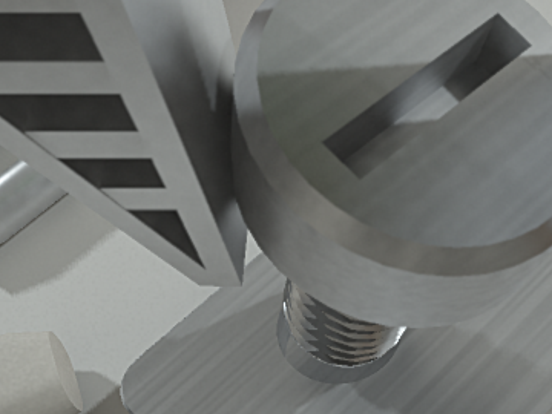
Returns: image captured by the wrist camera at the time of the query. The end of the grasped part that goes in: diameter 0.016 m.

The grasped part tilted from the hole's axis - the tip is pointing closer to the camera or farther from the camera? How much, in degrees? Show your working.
Tip at (343, 311)
30 mm back along its center line: (396, 182)
If it were straight, that would be at (317, 152)
The difference has a component of 34.0 px closer to the camera
At about 8.65 px/mm, that's 34.0 / 8.65 = 3.9 mm
Its upper end leans asin(3.9 / 30) = 7° that way, so its tip points farther from the camera
Final answer: 7° farther
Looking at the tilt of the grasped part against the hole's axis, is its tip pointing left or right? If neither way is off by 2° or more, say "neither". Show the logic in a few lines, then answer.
Tip at (343, 311)
30 mm back along its center line: (396, 182)
If it were straight, that would be at (317, 152)
The difference has a component of 72.2 px right
At about 10.71 px/mm, that's 72.2 / 10.71 = 6.7 mm
Its upper end leans asin(6.7 / 30) = 13° that way, so its tip points left
Final answer: left
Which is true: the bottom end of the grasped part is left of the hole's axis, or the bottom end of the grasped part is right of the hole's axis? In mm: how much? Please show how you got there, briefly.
Tip at (343, 311), hole at (339, 326)
Gap along the axis ≈ 3.1 mm
Pushed straight in, it lands at (345, 323)
Its miss has a component of 6.3 px right
Scale that way ≈ 7.62 px/mm
Offset = 6.3 / 7.62 = 0.8 mm
Final answer: 0.8 mm right
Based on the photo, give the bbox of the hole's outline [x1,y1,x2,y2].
[277, 273, 402, 383]
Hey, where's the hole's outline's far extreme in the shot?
(330, 273)
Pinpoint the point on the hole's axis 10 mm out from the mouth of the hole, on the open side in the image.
(332, 286)
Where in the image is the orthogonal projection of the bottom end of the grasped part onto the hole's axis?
(337, 315)
